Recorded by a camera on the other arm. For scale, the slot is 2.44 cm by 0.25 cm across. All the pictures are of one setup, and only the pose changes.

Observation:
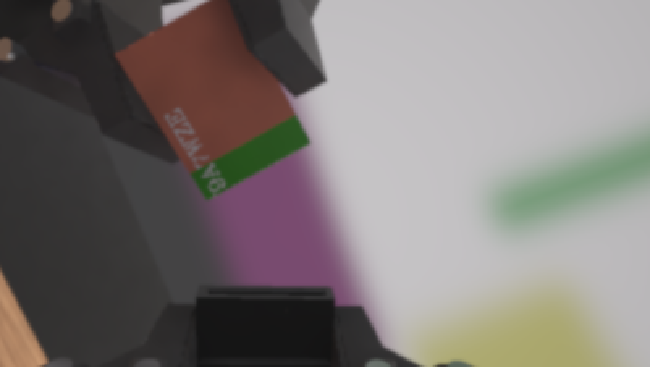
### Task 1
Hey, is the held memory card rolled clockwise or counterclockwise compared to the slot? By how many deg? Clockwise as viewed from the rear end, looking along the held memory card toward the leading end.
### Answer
Counterclockwise, 0.8°
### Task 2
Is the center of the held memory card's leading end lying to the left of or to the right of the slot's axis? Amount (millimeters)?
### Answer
Left, 2.0 mm
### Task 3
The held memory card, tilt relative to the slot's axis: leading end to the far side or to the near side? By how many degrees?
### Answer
Far side, 3.3°
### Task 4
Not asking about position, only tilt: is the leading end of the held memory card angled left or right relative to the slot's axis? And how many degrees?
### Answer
Right, 30.7°
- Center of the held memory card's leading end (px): (258, 171)
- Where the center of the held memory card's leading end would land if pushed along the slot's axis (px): (256, 290)

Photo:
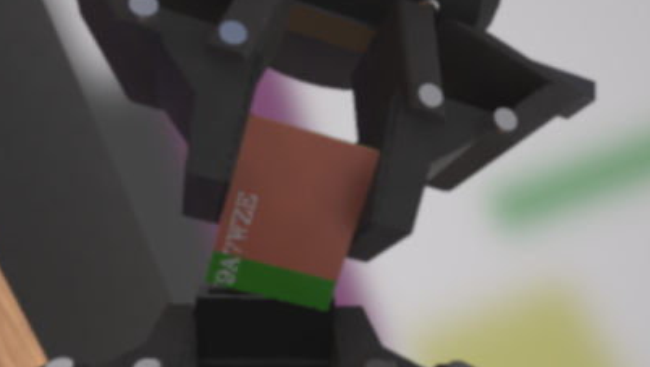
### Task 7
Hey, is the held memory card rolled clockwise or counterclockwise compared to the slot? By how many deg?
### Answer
Counterclockwise, 1.8°
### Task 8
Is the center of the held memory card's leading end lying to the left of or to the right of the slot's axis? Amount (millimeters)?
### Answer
Right, 0.2 mm
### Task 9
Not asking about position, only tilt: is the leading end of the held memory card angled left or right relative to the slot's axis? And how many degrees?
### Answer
Left, 14.4°
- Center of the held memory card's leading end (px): (267, 295)
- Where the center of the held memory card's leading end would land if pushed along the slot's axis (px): (266, 314)

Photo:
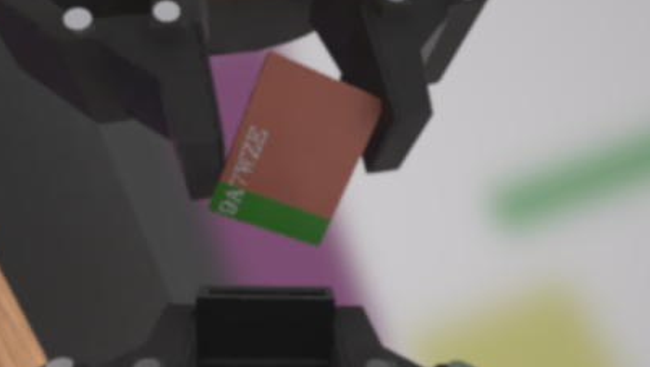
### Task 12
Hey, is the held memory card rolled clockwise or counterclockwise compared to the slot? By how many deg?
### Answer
Counterclockwise, 9.1°
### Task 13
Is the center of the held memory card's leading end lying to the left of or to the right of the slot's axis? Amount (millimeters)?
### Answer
Left, 0.6 mm
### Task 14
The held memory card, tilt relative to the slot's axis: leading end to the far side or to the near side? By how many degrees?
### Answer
Far side, 3.3°
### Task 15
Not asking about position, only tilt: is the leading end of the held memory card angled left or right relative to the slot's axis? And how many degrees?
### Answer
Left, 20.7°
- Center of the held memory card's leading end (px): (264, 227)
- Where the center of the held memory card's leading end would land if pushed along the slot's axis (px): (263, 296)

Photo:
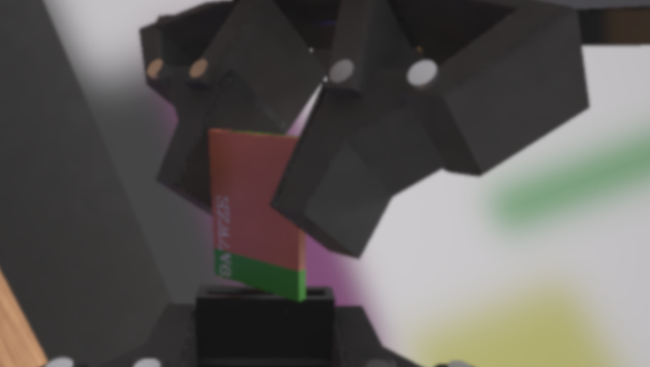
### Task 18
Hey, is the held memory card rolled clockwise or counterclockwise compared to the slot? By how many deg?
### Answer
Clockwise, 41.8°
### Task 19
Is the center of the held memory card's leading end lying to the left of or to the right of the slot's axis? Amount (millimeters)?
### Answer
Left, 1.9 mm
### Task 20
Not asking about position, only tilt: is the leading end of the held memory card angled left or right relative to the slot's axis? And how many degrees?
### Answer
Right, 2.0°
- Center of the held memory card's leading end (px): (257, 286)
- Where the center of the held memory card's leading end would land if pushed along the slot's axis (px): (257, 293)

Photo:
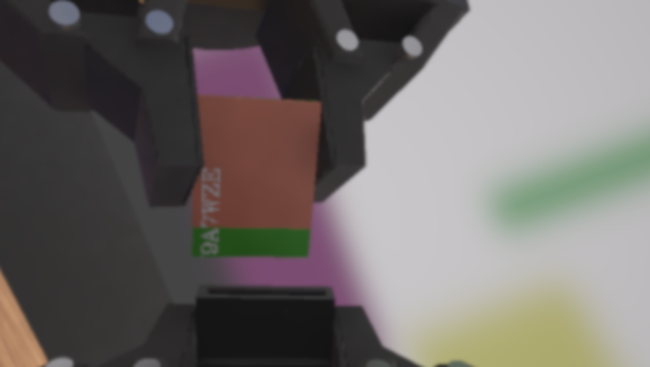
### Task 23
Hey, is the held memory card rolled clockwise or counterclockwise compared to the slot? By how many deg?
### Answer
Counterclockwise, 7.6°
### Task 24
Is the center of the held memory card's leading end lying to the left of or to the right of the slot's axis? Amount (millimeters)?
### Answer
Left, 3.3 mm
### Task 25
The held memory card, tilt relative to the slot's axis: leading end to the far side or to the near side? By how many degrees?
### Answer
Far side, 2.6°
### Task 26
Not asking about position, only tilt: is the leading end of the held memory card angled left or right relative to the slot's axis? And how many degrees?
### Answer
Left, 1.9°
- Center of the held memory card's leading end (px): (250, 255)
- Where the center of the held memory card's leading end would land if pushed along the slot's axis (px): (250, 292)

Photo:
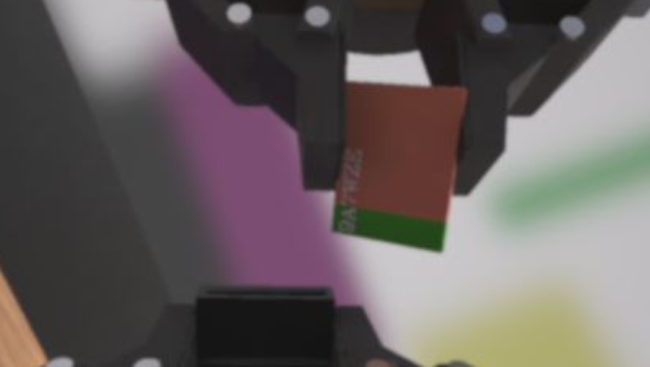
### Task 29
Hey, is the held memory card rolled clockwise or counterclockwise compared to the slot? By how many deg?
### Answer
Clockwise, 30.0°
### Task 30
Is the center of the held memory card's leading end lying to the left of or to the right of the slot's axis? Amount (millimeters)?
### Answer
Right, 24.6 mm
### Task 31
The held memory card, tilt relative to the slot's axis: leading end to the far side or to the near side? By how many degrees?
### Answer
Near side, 0.7°
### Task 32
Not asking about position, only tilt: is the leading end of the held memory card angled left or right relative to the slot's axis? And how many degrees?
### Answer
Left, 1.9°
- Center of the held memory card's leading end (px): (385, 241)
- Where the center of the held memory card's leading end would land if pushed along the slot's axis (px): (381, 293)

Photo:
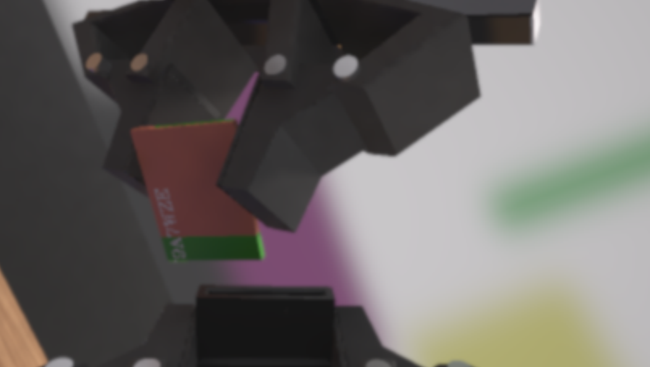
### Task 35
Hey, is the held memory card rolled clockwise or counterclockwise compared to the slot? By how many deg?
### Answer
Clockwise, 19.1°
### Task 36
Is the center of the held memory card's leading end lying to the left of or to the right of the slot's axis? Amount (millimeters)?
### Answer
Left, 11.3 mm
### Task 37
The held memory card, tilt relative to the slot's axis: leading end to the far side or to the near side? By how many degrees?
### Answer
Far side, 8.1°
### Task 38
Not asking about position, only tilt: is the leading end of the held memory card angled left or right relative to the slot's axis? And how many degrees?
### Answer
Right, 11.7°
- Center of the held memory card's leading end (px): (215, 258)
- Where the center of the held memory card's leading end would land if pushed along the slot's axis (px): (215, 271)

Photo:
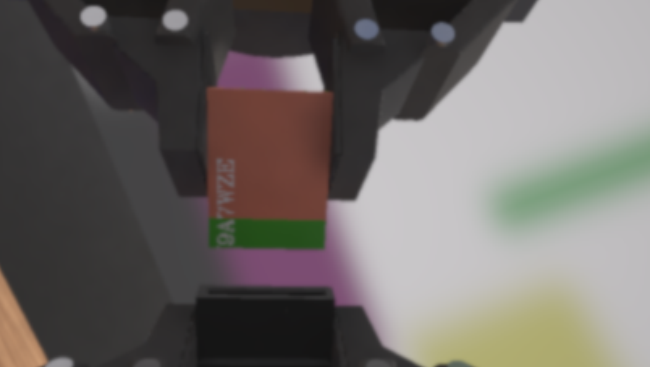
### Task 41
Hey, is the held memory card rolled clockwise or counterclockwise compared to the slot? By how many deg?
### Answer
0.0°
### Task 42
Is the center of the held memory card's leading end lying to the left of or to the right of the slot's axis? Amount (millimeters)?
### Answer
0.0 mm
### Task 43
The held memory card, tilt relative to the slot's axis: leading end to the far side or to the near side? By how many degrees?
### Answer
0.0°
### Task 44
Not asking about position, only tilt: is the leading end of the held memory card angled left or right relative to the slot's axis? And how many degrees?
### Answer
0.0°
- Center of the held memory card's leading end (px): (267, 247)
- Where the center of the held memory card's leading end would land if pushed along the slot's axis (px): (266, 291)
